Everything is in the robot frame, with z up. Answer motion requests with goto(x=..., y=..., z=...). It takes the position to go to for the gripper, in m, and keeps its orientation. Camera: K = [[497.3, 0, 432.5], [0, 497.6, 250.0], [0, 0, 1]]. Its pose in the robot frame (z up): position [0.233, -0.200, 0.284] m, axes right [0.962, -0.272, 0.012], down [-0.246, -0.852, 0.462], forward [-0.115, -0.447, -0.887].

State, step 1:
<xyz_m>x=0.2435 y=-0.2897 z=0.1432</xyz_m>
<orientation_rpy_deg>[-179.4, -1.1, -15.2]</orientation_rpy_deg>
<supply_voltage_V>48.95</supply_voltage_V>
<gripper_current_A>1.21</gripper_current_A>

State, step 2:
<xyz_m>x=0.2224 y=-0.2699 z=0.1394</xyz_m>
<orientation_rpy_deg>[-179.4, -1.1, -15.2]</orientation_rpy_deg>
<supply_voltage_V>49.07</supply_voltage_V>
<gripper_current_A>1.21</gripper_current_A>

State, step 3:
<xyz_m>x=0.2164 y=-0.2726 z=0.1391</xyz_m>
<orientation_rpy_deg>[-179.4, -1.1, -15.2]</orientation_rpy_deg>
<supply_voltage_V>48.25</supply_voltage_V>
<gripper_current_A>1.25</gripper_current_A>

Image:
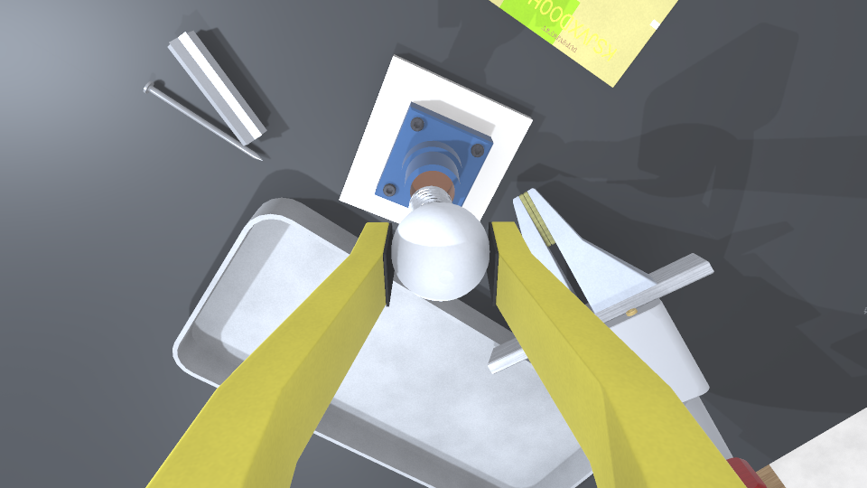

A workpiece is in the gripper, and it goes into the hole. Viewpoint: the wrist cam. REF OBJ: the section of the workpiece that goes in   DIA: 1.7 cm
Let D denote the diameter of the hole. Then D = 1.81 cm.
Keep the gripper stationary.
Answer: goto(x=0.2164, y=-0.2726, z=0.1391)
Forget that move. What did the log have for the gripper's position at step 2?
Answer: x=0.2224 y=-0.2699 z=0.1394
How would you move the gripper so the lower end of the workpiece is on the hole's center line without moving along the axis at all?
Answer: goto(x=0.2176, y=-0.2720, z=0.1391)
